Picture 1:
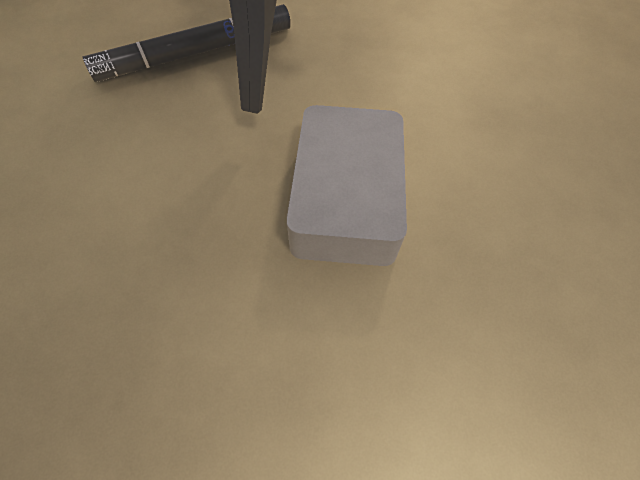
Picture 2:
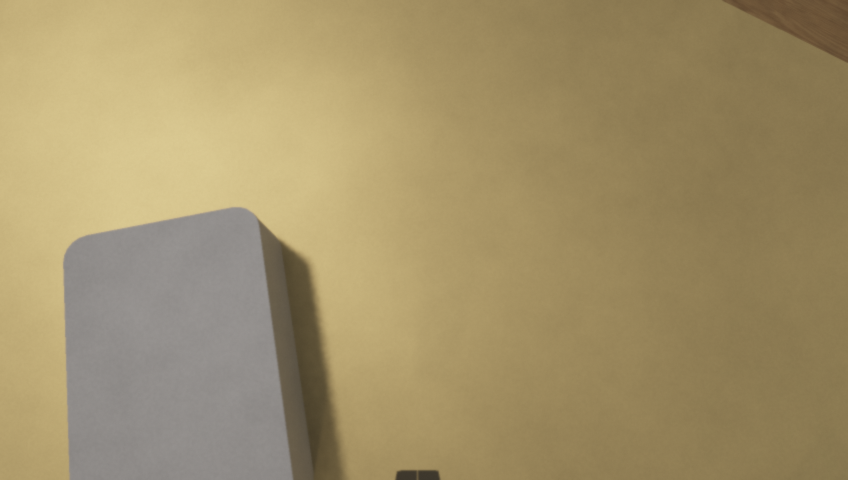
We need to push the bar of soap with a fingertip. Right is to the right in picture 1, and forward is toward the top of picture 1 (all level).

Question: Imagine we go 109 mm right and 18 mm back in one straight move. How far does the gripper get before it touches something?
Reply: About 25 mm
